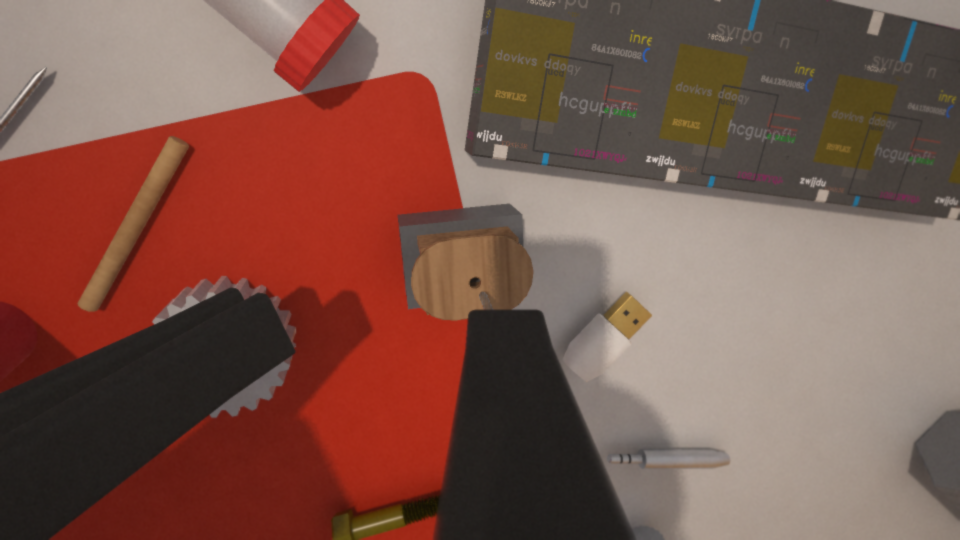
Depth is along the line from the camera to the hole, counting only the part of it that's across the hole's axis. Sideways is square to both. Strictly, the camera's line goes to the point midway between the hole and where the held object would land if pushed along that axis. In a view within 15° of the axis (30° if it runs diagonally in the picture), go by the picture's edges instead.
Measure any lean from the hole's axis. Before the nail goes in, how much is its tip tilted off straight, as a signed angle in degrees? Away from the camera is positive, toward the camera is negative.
+3°
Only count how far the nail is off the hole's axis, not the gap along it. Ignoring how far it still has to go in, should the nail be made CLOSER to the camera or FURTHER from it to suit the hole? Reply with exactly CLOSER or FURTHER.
CLOSER
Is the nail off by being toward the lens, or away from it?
Away from the lens, 2 mm.
